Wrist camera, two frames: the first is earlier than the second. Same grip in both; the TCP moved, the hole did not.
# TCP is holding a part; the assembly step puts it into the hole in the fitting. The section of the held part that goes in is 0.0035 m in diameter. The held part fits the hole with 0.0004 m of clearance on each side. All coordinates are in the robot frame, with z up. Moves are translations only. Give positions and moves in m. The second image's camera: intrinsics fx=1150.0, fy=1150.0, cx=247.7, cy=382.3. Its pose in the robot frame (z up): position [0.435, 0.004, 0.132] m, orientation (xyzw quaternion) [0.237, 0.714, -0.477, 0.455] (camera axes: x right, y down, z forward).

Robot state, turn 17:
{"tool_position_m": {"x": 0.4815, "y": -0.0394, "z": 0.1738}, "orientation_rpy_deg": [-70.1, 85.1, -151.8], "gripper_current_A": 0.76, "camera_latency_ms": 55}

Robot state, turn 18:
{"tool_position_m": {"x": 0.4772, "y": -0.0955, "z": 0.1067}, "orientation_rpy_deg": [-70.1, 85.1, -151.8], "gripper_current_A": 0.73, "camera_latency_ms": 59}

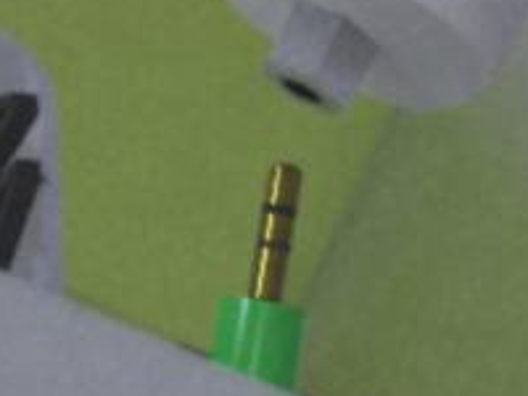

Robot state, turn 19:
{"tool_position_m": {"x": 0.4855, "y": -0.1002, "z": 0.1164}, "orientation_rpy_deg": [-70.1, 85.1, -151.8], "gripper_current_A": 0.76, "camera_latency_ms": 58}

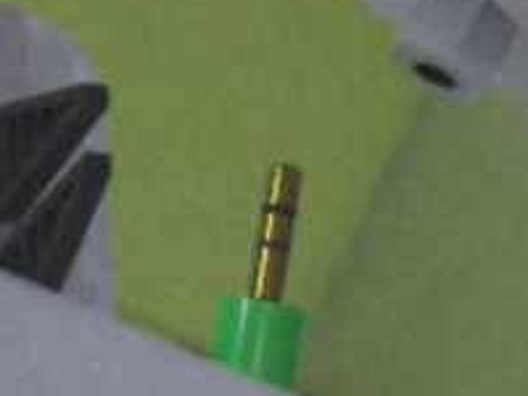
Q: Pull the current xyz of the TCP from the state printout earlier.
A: {"x": 0.4855, "y": -0.1002, "z": 0.1164}
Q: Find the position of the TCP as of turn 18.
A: {"x": 0.4772, "y": -0.0955, "z": 0.1067}
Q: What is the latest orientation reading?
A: [-70.1, 85.1, -151.8]
